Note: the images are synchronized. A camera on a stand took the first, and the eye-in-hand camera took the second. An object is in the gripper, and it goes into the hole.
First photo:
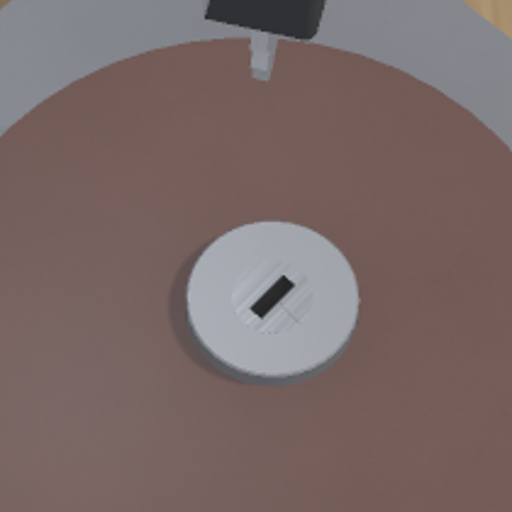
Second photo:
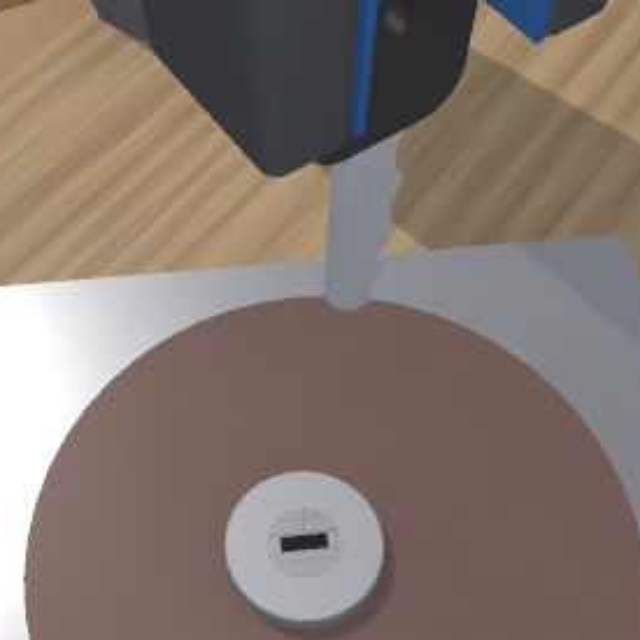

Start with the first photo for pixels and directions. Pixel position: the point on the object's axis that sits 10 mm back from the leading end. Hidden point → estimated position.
(263, 37)

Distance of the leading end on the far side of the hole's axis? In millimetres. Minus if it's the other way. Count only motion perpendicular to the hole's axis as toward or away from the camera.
-3

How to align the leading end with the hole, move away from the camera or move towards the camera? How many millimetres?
Away, 3 mm

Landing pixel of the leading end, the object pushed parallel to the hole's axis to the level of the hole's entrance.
(252, 309)

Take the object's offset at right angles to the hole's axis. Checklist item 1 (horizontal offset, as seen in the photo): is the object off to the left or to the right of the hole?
Left

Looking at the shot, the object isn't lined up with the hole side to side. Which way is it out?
Left

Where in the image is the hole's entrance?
(272, 296)

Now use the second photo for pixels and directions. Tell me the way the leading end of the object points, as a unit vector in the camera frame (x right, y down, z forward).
[0.01, 0.53, 0.85]

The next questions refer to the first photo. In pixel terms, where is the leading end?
(262, 72)

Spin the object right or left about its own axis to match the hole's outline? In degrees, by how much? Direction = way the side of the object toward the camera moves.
Left, 28°

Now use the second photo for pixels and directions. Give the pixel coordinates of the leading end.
(355, 299)

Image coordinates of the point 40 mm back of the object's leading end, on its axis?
(382, 56)

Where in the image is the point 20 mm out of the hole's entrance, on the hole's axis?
(307, 499)

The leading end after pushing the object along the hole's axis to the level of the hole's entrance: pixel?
(326, 544)

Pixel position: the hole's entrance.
(304, 542)

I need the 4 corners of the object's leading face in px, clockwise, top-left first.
(341, 297), (357, 287), (369, 301), (352, 310)

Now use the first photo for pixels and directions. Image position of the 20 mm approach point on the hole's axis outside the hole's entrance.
(275, 245)

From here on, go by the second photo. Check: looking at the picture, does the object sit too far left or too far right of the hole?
Too far right

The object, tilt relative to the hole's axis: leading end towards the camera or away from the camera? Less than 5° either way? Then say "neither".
neither

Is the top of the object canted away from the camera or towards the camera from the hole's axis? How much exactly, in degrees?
0°
